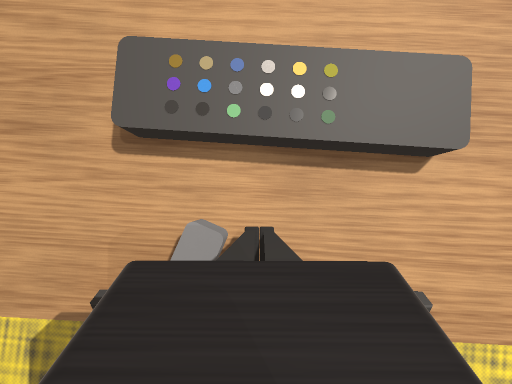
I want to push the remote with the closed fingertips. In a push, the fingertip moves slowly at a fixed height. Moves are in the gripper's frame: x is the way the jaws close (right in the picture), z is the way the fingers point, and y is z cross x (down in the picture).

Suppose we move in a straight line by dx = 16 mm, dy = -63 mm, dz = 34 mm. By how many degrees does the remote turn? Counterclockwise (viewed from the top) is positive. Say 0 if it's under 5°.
0

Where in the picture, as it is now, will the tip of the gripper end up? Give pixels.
(287, 99)

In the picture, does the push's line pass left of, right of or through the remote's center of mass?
Through it
